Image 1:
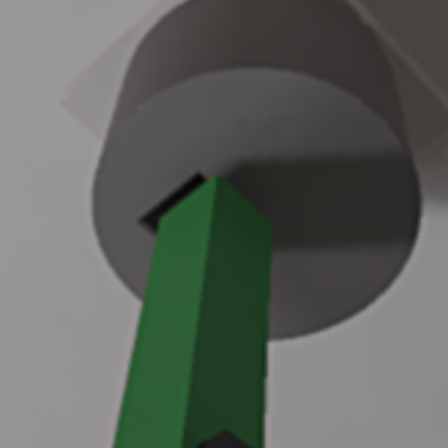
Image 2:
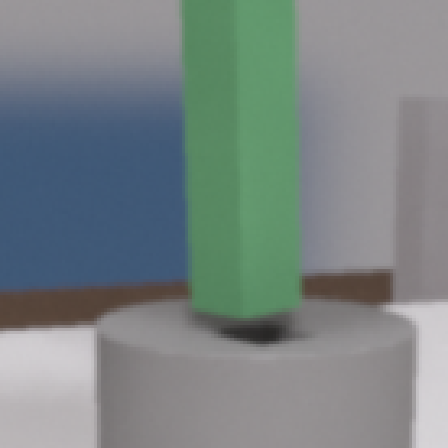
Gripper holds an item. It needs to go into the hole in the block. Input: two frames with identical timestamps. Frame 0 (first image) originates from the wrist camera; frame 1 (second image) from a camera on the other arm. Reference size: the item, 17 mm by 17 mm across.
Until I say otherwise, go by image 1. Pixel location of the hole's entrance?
(198, 223)
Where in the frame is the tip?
(216, 221)
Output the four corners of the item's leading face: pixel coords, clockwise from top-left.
(160, 218), (217, 172), (272, 224), (215, 267)
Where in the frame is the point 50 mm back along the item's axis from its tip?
(197, 375)
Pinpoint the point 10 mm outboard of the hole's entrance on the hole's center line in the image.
(195, 250)
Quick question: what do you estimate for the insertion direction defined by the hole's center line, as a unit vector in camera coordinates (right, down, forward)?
[0.00, -0.50, 0.86]
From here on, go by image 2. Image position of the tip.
(245, 308)
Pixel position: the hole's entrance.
(263, 333)
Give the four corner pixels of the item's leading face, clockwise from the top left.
(191, 308), (248, 298), (300, 307), (243, 318)
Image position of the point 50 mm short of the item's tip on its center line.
(239, 75)
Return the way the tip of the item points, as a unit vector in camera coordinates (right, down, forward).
[0.03, 0.97, 0.23]
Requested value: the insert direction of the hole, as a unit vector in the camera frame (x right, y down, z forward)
[0.00, 0.98, 0.21]
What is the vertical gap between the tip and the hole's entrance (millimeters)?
5 mm
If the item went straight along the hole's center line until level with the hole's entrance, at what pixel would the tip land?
(245, 329)
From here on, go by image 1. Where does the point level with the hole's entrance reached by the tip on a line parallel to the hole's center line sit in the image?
(217, 209)
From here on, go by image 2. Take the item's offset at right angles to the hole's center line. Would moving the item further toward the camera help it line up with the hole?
Yes
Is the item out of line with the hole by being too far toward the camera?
No
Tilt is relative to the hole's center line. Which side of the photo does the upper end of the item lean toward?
The left.
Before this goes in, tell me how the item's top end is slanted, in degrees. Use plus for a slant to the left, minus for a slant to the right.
+2°
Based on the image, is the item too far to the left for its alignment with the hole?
Yes
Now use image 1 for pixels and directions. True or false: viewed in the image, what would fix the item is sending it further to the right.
False
